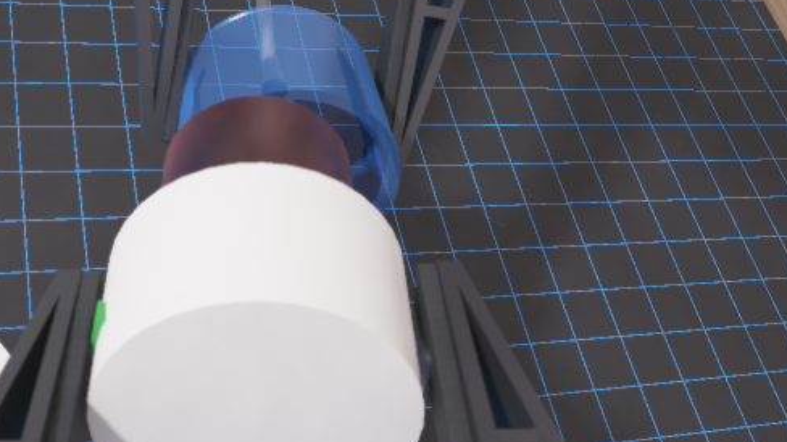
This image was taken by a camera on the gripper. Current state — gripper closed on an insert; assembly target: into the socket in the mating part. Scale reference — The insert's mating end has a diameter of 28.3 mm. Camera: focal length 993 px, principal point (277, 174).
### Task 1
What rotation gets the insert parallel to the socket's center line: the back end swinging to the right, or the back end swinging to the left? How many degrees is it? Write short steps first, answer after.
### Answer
Tip at (257, 169)
30 mm back along its center line: (256, 308)
If it were straight, that would be at (275, 307)
The difference has a component of 19.2 px to the left
At about 7.79 px/mm, that's 19.2 / 7.79 = 2.5 mm
Its back end leans asin(2.5 / 30) = 5° that way, so its tip points to the right
Answer: Right, 5 degrees
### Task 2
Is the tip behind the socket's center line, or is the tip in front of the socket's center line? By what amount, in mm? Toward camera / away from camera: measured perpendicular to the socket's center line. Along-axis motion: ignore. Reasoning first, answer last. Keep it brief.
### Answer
Tip at (257, 169), socket at (291, 184)
Gap along the axis ≈ 3.7 mm
Pushed straight in, it lands at (255, 155)
Its miss has a component of 33.6 px toward the viewer
Scale that way ≈ 5.09 px/mm
Offset = 33.6 / 5.09 = 6.6 mm
Answer: In front, 6.6 mm
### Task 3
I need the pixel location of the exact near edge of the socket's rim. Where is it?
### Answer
(280, 106)
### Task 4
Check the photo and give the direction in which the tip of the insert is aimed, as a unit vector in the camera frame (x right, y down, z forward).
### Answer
[-0.01, -0.60, 0.80]
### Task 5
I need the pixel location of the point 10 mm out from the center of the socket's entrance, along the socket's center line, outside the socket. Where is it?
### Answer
(298, 223)
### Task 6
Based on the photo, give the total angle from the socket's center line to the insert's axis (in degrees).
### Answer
5 degrees
